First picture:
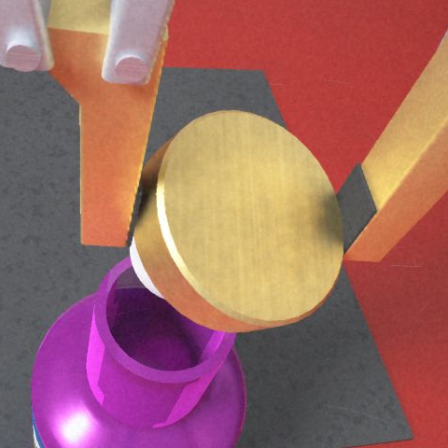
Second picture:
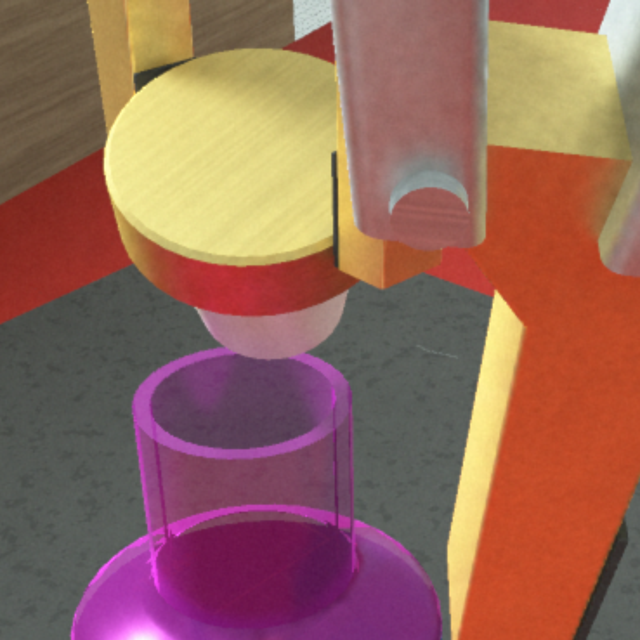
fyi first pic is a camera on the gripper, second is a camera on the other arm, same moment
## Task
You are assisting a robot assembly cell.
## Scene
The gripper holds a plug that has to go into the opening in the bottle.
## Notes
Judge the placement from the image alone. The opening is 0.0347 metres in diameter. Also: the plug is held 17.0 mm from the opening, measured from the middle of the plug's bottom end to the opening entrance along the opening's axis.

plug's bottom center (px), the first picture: x=174, y=252
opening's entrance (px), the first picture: x=166, y=310
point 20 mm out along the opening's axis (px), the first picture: x=180, y=275
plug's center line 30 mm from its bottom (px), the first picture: x=235, y=222
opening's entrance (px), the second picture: x=243, y=398
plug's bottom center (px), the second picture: x=272, y=301
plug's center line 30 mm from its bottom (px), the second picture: x=257, y=187
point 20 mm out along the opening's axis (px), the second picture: x=236, y=303
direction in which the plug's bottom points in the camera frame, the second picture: [-0.02, 0.50, 0.87]
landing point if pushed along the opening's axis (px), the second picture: x=277, y=381
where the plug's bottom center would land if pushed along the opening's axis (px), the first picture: x=164, y=283
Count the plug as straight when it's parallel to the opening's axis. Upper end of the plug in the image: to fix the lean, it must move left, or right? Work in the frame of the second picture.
right
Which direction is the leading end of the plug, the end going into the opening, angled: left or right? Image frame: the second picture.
right
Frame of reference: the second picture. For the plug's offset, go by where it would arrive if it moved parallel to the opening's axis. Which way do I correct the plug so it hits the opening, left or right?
left
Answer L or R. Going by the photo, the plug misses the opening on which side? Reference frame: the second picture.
R
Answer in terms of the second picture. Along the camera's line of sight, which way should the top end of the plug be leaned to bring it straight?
Away from the camera
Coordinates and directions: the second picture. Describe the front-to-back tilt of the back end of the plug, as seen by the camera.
Leaning toward the camera
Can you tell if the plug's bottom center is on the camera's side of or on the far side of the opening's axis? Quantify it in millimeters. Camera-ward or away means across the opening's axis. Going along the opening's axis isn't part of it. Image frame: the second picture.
far side, 5.8 mm
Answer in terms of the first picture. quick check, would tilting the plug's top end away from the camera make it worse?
no
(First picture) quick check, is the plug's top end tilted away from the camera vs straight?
no
